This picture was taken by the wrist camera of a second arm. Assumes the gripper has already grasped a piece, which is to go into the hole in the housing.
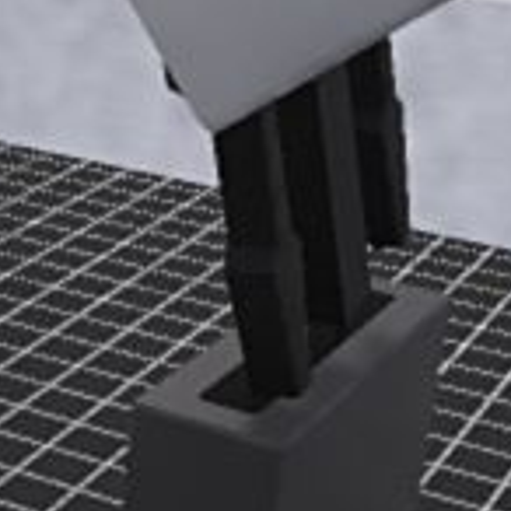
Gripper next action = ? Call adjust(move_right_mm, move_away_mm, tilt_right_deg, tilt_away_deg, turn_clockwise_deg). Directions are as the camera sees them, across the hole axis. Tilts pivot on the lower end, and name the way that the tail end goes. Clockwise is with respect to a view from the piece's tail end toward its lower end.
adjust(-2.0, 0.6, 13, 9, 2)
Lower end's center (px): [335, 309]
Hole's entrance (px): [303, 343]
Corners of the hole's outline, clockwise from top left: [193, 398], [343, 282], [399, 296], [256, 416]
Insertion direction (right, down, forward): [-0.03, 0.93, 0.36]
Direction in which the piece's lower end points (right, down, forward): [0.23, 0.88, 0.42]
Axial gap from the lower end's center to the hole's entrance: 3.5 mm
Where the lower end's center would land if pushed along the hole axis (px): [329, 349]
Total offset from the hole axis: 2.1 mm
